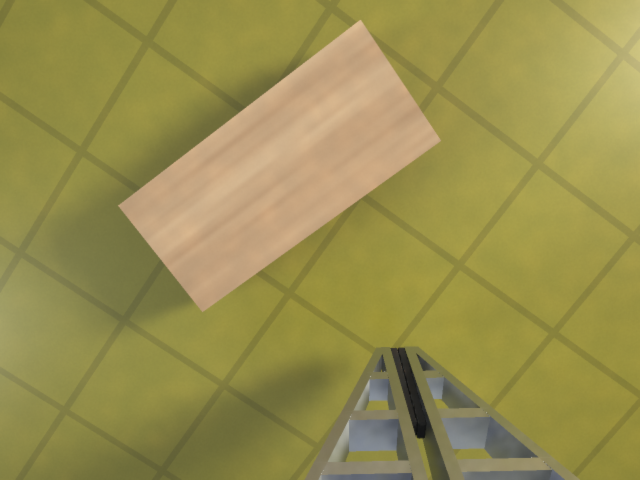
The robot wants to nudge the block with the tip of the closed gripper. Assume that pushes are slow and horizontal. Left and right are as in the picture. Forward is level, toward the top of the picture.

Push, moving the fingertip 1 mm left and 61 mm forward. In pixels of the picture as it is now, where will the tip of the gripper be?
(399, 132)

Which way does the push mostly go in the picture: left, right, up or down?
up

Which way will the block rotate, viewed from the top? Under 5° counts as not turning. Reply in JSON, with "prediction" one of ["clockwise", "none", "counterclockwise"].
{"prediction": "counterclockwise"}

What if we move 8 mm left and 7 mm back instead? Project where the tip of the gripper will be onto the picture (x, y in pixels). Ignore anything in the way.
(368, 376)
